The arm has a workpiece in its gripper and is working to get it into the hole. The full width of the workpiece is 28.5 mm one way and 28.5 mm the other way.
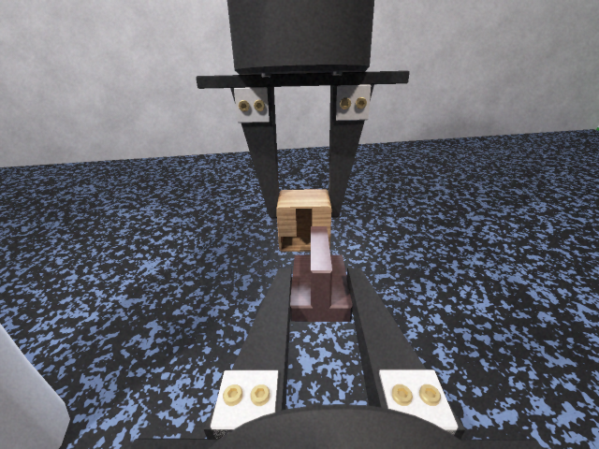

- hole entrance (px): (304, 230)
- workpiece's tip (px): (318, 247)
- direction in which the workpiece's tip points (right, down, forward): [0.03, -0.41, 0.91]
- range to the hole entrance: 17.3 cm
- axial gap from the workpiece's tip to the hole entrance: 0.62 cm
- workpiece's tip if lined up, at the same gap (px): (304, 235)
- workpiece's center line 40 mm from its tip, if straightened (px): (322, 295)
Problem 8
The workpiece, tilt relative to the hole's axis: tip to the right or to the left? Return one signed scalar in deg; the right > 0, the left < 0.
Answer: 1
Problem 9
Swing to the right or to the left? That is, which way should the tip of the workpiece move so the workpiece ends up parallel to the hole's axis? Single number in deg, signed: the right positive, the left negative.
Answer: -1
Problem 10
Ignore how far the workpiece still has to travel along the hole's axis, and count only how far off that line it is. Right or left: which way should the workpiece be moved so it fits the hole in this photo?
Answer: left
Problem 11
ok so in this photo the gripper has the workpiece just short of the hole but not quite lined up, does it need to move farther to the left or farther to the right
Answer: farther to the left
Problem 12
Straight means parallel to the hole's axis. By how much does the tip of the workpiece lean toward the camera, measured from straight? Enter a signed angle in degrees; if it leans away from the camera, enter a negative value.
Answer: -6°
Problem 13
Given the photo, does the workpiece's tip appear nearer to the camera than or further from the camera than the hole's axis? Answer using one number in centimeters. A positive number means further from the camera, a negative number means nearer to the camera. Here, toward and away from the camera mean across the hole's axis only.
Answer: 0.88
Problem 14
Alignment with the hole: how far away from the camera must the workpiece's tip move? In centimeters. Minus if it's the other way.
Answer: -0.88
